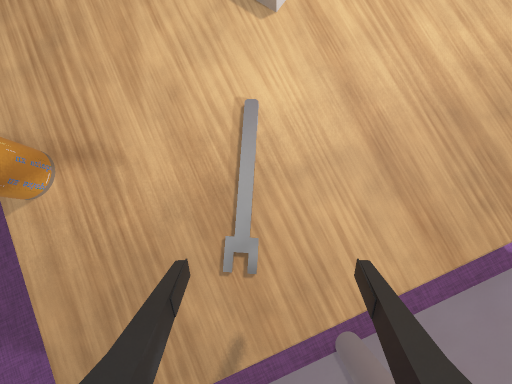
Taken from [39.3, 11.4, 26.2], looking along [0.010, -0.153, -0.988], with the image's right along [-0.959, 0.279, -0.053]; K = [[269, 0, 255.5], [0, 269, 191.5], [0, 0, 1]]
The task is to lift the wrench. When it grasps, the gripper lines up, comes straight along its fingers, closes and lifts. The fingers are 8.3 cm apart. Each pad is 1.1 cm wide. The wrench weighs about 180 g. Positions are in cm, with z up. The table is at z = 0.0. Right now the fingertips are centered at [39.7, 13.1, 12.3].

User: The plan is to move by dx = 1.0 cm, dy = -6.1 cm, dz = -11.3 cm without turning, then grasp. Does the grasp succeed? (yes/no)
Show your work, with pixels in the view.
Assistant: Open fingertips: [198, 191] and [285, 190]
Their height above the table: 0.9 cm
Way in: clear.
The fingers overlap it by 0.2 cm from their tips.
Width at the pads: 1.3 cm
Once gripped, the pads press on it about 5° from head-on.
Weight: about 180 g
Center of mass: [245, 190]
The pads can hold that.
Answer: yes
